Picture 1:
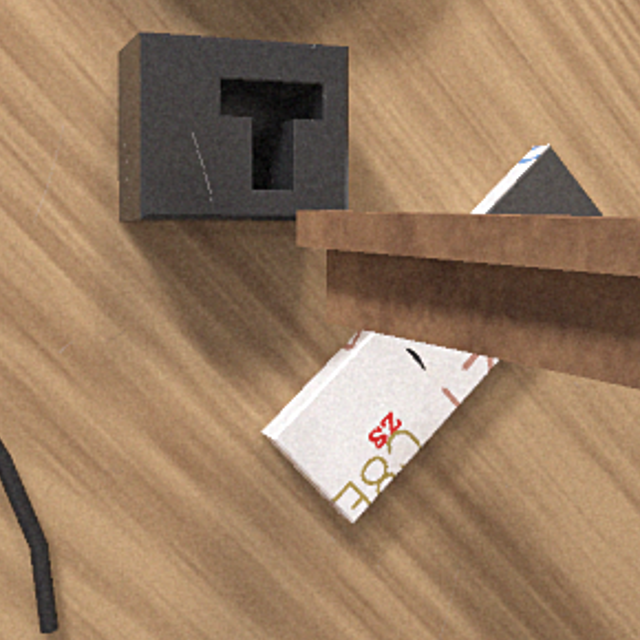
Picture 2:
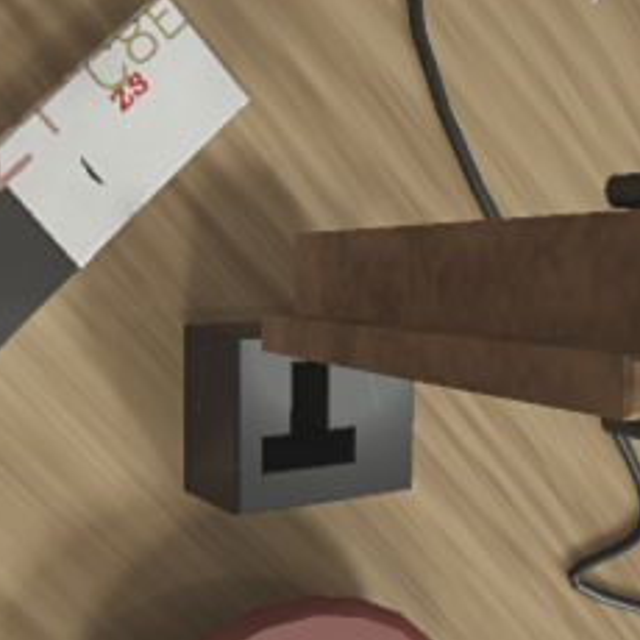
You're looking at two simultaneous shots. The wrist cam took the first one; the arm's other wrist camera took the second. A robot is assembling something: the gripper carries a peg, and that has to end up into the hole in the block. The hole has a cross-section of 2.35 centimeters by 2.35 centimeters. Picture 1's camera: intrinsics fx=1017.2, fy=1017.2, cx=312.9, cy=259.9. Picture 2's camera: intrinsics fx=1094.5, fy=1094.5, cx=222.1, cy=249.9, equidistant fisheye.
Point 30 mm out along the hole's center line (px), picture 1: [325, 120]
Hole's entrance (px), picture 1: [274, 135]
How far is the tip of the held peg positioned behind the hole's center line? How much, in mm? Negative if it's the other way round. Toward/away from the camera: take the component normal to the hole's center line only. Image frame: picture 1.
6
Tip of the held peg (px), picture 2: [313, 290]
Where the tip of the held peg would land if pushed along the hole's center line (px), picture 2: [272, 286]
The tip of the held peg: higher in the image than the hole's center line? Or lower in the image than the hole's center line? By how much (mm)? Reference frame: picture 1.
Lower, 29 mm
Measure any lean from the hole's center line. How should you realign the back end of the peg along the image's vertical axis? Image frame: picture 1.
Tilt it up
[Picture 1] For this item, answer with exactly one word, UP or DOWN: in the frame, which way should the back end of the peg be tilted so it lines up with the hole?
UP
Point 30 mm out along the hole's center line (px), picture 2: [391, 437]
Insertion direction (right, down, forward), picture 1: [-0.36, -0.02, 0.93]
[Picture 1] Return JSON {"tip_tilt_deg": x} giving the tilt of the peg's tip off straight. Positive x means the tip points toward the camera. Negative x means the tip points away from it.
{"tip_tilt_deg": 8}
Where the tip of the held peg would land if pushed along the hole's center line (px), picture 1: [314, 264]
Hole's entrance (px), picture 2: [310, 414]
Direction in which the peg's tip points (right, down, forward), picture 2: [-0.32, 0.01, 0.95]
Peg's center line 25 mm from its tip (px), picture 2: [370, 293]
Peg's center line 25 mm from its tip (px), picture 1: [412, 274]
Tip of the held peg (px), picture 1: [342, 266]
